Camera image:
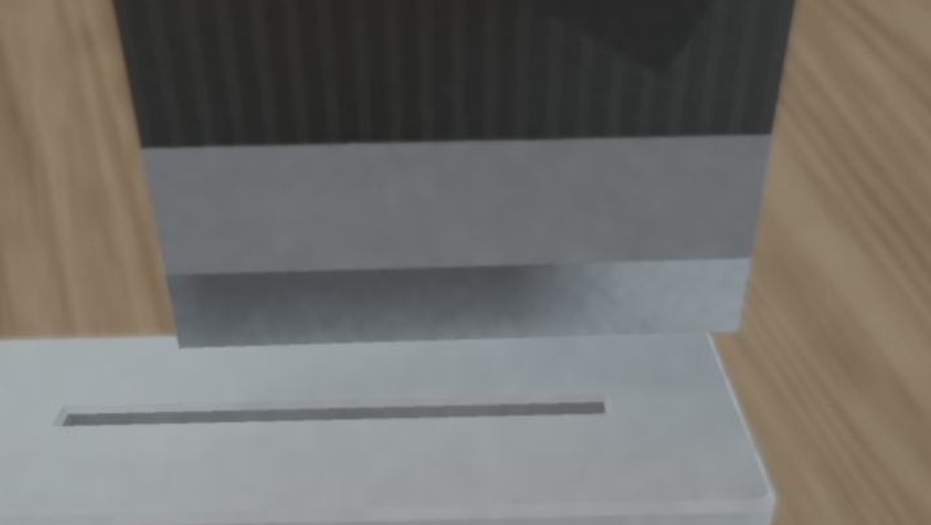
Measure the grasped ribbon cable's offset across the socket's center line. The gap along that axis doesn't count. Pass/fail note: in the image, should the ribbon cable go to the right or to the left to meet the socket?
To the left
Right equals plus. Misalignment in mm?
6.4 mm
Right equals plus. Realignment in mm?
-6.4 mm
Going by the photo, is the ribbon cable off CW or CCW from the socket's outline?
It's off 2° CCW.
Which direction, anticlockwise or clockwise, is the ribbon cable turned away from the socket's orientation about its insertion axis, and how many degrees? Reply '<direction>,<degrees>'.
anticlockwise,2
